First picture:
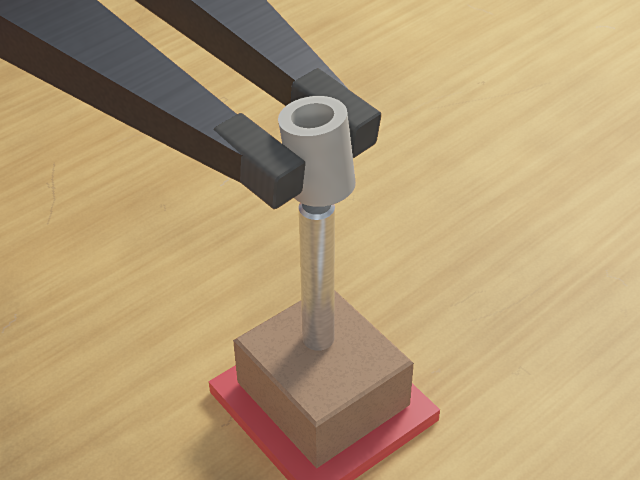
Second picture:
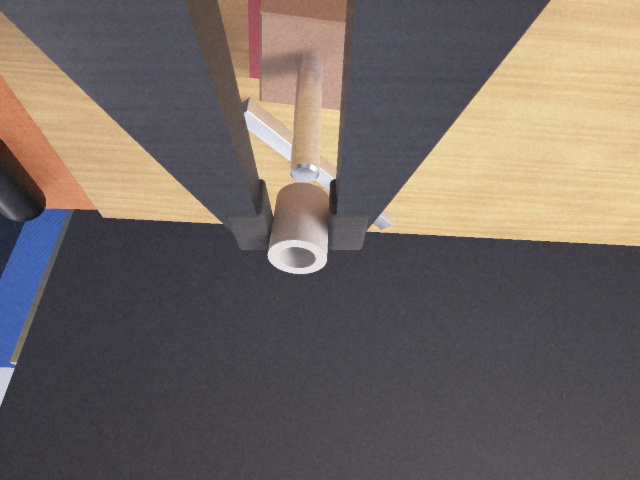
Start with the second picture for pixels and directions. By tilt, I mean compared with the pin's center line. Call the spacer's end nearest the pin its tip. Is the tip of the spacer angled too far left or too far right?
Too far right

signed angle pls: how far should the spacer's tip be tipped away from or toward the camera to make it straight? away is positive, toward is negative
-7°

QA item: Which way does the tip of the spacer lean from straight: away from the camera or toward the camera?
The tip leans 7° away from the camera.

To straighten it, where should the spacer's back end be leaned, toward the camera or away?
It should be leaned away from the camera.

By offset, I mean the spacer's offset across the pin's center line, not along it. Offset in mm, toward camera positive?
-2 mm
